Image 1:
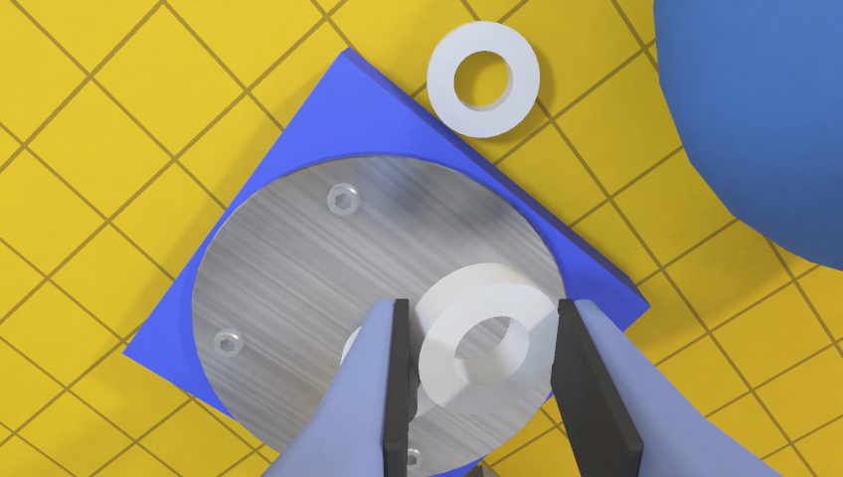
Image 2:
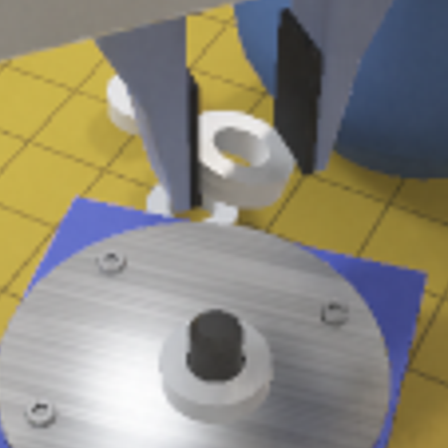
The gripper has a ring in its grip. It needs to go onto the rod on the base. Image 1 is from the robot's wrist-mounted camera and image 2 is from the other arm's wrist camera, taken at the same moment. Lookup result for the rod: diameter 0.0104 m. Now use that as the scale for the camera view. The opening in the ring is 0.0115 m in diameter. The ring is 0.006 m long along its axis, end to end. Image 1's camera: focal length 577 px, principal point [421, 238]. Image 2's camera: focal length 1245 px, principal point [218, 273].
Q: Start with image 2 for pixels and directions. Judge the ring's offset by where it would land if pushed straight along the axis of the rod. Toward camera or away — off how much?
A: 29.1 mm away from the camera.

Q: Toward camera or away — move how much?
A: 29.1 mm toward the camera.

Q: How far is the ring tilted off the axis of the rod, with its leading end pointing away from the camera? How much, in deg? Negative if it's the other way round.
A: -6

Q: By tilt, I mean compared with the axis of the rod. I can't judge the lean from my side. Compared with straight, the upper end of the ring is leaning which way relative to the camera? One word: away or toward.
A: away

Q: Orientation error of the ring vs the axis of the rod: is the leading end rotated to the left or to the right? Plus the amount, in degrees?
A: left, 17°

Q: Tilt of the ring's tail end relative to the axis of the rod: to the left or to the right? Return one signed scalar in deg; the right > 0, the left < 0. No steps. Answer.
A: 17
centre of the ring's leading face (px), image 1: [474, 327]
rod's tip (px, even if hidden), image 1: [389, 413]
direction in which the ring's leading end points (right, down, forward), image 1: [-0.30, -0.40, 0.87]
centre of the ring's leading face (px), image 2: [231, 171]
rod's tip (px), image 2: [215, 324]
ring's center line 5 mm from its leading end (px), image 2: [238, 152]
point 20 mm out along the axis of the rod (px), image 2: [216, 252]
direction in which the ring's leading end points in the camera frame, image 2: [-0.30, 0.70, 0.65]
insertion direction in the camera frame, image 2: [-0.01, 0.66, 0.75]
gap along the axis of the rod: 11.5 mm
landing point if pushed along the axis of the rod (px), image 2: [230, 213]
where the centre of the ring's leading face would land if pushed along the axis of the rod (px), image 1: [469, 291]

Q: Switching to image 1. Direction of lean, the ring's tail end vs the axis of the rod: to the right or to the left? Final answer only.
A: right

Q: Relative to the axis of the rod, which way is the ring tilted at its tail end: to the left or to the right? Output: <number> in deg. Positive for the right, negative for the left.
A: 18

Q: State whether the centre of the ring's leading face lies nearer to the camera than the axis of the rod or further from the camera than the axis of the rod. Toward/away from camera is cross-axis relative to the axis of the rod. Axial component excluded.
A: nearer

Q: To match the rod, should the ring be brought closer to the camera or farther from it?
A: Farther
